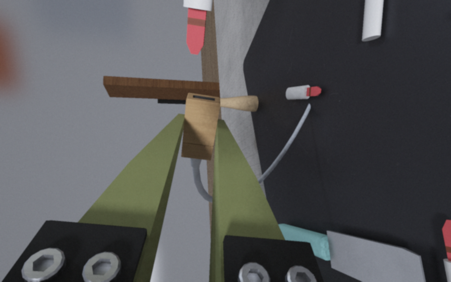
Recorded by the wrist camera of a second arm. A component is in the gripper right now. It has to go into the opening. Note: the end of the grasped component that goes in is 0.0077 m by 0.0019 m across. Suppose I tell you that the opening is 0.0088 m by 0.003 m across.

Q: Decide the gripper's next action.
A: Roll the component 6° counterclockwise, as seen from its tail end. Shift the component 6.1 mm right and 26.2 mm toward the camera. Then guide it straight in.
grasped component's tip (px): [194, 54]
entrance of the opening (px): [203, 97]
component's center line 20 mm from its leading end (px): [197, 4]
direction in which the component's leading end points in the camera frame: [-0.14, 0.86, 0.48]
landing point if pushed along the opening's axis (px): [192, 77]
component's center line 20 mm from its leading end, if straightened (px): [199, 5]
